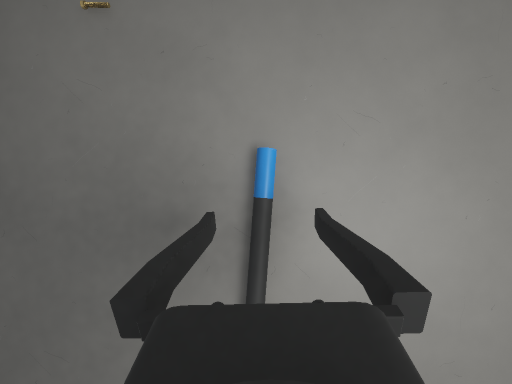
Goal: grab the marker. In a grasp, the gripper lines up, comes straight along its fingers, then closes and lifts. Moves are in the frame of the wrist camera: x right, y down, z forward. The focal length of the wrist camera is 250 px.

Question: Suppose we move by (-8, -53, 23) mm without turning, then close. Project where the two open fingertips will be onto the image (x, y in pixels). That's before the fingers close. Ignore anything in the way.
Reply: (210, 148) and (297, 144)

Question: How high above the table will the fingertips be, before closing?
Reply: 23 mm

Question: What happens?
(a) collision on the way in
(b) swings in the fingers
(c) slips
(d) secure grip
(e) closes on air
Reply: e
